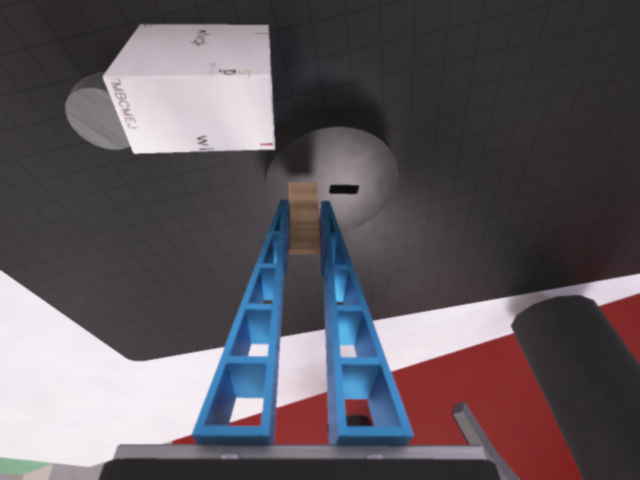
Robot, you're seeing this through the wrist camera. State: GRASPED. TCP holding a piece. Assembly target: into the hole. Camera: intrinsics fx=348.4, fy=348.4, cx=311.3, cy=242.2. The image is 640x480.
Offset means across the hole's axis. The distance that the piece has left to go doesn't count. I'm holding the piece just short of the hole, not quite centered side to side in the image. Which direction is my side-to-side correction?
Rightward.

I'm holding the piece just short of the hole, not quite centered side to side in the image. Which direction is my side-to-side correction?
Rightward.

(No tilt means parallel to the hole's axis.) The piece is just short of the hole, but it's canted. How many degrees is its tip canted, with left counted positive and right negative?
-5°

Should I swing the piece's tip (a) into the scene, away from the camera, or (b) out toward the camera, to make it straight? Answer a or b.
a

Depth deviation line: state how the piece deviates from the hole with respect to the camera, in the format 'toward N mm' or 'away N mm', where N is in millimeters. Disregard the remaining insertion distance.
toward 12.7 mm

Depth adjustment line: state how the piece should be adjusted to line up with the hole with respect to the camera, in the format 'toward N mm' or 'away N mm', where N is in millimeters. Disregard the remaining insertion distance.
away 12.7 mm
